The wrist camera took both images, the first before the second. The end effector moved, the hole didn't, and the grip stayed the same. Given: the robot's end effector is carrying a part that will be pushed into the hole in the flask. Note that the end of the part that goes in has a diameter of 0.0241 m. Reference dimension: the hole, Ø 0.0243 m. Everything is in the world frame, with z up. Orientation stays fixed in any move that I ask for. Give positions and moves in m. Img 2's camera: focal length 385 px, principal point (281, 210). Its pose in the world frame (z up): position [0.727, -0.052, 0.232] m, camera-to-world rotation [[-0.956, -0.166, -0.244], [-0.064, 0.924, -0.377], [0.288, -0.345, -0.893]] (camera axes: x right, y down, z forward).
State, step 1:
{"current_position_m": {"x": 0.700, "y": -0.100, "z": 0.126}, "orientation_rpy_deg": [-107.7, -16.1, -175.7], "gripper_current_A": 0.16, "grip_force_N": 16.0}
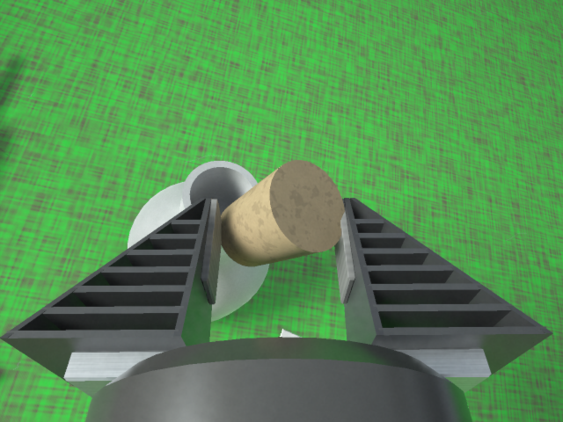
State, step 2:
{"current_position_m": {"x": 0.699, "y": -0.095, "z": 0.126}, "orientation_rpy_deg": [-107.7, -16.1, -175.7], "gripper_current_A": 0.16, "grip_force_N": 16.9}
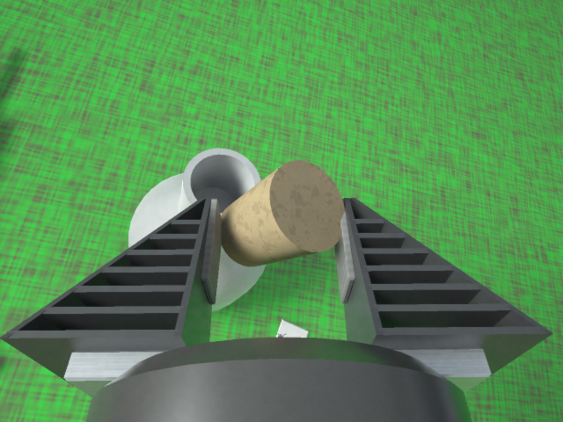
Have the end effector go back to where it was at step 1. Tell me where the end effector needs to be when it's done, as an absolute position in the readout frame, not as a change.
{"x": 0.700, "y": -0.100, "z": 0.126}
